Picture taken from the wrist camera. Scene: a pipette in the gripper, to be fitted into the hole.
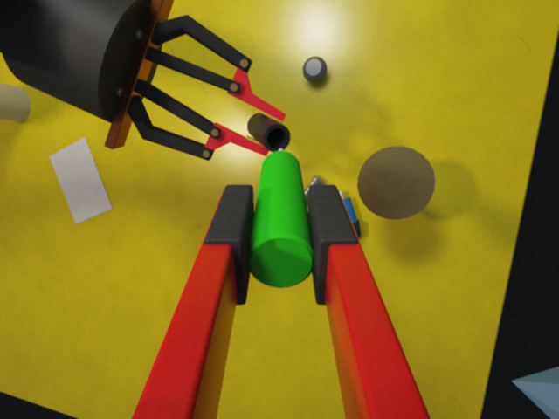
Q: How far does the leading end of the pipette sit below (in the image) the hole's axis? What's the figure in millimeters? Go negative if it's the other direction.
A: +5.1

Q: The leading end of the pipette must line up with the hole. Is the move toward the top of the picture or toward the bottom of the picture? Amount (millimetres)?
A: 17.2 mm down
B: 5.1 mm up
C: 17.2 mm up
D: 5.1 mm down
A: B

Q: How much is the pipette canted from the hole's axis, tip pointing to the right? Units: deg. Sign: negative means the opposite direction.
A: +21

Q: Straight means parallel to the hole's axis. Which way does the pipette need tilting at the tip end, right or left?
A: Left

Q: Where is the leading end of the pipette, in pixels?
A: (281, 150)

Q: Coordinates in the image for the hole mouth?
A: (277, 138)

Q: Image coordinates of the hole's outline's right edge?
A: (286, 137)

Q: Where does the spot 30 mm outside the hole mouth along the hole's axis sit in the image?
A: (297, 152)

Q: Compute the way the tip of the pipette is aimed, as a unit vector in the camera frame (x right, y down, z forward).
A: [0.00, -0.46, 0.89]

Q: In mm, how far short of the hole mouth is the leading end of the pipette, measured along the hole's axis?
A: 7.7 mm

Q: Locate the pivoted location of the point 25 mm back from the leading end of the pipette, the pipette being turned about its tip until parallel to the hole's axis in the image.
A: (298, 163)

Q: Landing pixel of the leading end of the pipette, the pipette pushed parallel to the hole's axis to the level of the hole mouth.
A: (276, 146)

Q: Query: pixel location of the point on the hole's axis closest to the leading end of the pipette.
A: (281, 141)
